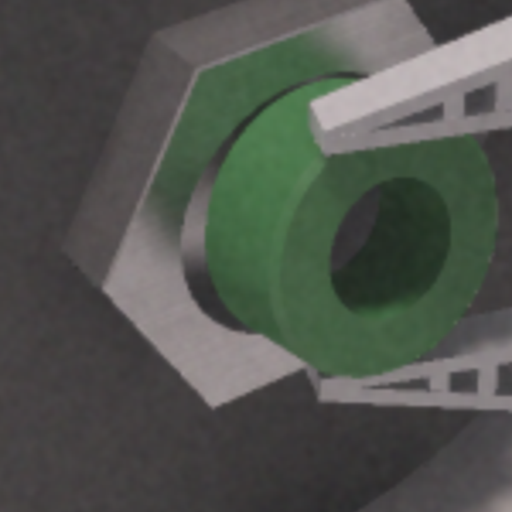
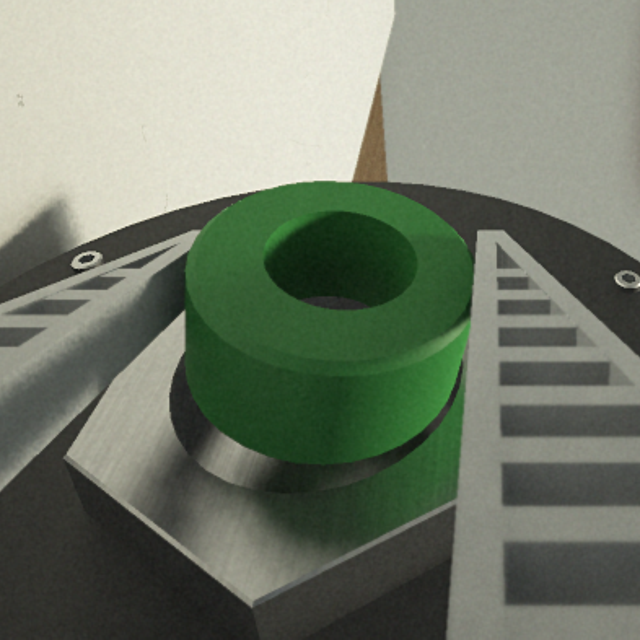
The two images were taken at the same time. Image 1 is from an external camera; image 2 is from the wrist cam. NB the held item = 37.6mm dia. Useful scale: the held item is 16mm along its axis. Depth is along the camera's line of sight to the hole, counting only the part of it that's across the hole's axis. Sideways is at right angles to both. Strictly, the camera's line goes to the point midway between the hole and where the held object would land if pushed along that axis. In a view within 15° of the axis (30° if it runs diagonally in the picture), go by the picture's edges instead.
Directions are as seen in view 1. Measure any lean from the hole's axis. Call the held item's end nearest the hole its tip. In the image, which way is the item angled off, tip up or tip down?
Tip down
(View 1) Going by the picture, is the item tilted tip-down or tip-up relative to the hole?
tip-down
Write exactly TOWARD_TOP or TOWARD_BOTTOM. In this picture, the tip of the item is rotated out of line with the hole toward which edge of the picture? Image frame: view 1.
TOWARD_BOTTOM
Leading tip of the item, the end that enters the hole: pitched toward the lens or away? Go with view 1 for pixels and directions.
Away
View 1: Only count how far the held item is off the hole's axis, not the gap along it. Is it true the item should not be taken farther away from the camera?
No
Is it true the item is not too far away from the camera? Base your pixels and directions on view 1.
Yes
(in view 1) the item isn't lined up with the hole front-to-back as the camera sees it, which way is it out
forward, toward the camera
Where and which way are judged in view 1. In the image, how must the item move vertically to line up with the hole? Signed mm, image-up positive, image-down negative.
-0.8 mm
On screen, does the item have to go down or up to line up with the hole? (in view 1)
Down
